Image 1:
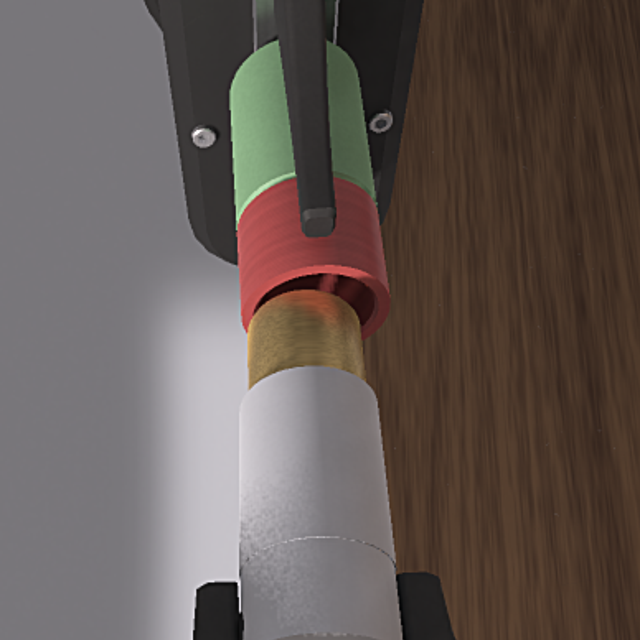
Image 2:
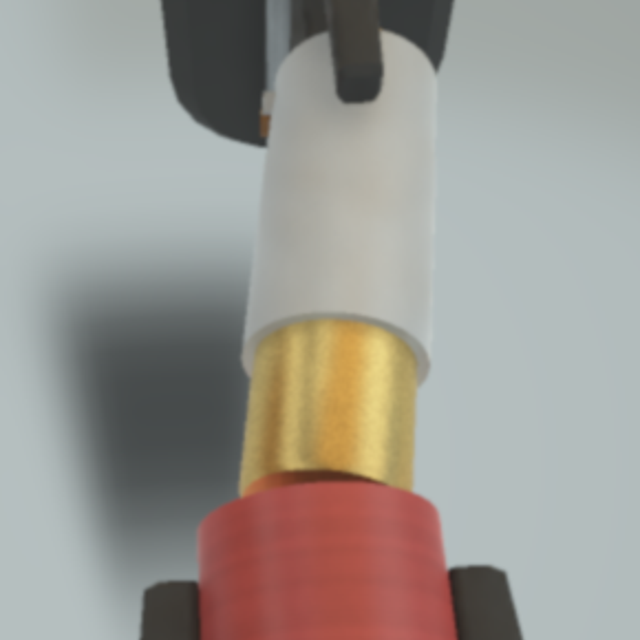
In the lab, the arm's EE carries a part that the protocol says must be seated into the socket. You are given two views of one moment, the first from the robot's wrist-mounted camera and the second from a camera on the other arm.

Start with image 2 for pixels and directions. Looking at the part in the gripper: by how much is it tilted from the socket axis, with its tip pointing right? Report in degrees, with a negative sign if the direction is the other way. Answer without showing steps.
-8
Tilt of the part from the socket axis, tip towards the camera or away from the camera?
towards
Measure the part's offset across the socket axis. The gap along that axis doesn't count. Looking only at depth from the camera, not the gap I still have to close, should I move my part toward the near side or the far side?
Toward the near side.
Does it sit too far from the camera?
Yes.
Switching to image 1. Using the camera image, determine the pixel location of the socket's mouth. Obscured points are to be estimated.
(315, 313)
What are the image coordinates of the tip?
(303, 328)
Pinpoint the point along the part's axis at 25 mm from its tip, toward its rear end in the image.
(310, 455)
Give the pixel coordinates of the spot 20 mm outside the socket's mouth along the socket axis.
(325, 420)
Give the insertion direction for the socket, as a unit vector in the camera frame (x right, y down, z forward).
[-0.02, -0.91, 0.42]
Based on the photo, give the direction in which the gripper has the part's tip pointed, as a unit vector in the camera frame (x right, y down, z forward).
[0.03, -0.84, 0.54]
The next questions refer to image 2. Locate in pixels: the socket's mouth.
(317, 529)
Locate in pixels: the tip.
(324, 505)
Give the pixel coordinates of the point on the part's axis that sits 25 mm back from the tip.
(339, 303)
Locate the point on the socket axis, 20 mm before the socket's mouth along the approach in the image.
(302, 356)
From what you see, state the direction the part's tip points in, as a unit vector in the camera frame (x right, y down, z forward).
[-0.12, 0.89, -0.43]
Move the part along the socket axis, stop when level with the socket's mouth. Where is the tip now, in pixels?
(327, 537)
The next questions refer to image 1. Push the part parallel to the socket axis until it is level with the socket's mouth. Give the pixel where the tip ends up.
(301, 310)
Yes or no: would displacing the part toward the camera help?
No
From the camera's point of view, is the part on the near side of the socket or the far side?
The near side.
